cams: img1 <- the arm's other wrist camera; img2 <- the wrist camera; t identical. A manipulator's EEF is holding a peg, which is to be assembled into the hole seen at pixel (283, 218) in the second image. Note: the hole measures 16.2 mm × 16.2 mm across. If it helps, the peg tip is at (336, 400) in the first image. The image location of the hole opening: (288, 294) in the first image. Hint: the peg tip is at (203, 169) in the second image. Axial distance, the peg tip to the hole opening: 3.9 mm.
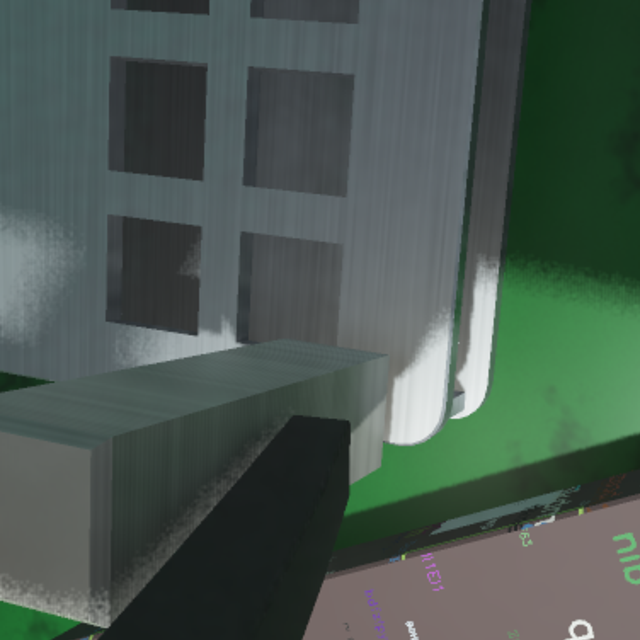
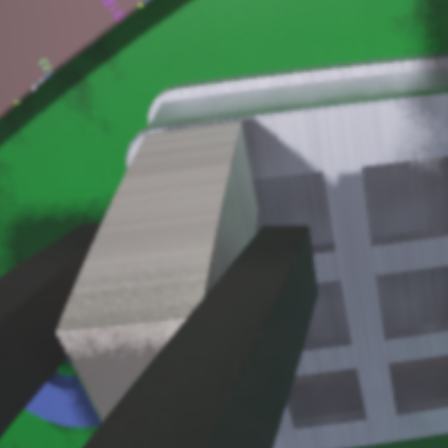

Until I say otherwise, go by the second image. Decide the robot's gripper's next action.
Shift the peg 15 mm right and 9 mm to the far side. Then guide it straight in.

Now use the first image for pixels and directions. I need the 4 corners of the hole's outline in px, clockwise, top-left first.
(240, 231), (343, 244), (335, 358), (235, 342)

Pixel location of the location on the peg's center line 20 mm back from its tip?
(245, 434)

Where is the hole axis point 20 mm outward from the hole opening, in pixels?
(189, 304)

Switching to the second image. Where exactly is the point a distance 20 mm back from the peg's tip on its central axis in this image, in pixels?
(183, 238)

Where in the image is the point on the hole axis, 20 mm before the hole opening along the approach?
(279, 289)

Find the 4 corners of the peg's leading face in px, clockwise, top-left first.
(153, 136), (236, 125), (251, 201), (172, 211)

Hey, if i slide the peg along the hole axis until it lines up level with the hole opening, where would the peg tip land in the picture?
(206, 158)

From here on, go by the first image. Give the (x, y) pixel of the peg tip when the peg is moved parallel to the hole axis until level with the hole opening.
(350, 395)
